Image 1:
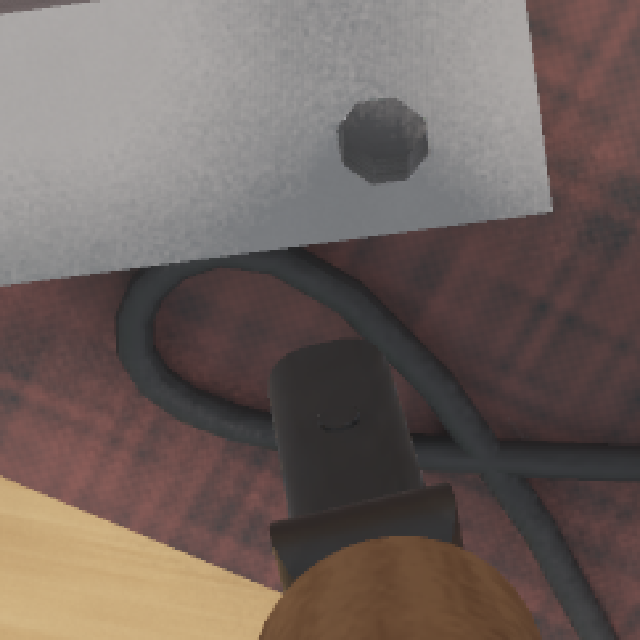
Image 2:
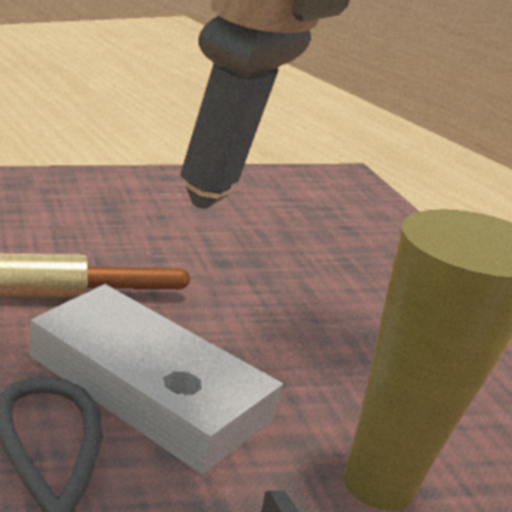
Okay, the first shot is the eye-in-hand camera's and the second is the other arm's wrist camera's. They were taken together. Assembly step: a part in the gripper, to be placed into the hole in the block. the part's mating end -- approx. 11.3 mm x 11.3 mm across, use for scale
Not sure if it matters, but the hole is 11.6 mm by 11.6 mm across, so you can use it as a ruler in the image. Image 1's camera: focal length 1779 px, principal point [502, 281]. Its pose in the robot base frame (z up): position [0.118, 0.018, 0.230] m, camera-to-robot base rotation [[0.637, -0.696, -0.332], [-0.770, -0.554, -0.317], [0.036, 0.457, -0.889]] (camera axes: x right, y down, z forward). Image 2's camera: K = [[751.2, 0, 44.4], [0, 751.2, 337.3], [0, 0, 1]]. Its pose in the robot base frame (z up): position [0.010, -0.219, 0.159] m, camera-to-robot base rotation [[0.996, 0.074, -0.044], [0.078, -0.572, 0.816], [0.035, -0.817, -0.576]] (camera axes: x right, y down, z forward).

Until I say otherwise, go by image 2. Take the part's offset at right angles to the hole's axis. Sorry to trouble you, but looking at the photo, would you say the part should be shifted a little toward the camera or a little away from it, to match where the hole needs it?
toward

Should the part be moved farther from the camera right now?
No

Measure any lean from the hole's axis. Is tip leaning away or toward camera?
away

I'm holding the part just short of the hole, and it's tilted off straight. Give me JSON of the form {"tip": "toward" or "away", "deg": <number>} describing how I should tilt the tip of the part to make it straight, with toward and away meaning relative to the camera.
{"tip": "toward", "deg": 5}

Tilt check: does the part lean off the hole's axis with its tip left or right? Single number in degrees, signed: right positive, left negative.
-8

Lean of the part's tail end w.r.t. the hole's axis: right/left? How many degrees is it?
8 deg right
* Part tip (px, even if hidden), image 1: [327, 373]
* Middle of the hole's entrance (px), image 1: [383, 142]
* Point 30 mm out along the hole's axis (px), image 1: [377, 243]
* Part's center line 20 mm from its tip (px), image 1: [351, 478]
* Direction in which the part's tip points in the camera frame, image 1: [-0.20, -0.43, 0.88]
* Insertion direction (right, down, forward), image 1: [-0.04, -0.46, 0.89]
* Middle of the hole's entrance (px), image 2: [182, 382]
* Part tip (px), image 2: [200, 203]
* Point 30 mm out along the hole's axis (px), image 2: [197, 300]
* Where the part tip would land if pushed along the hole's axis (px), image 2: [171, 375]
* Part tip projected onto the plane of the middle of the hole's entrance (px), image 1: [350, 146]
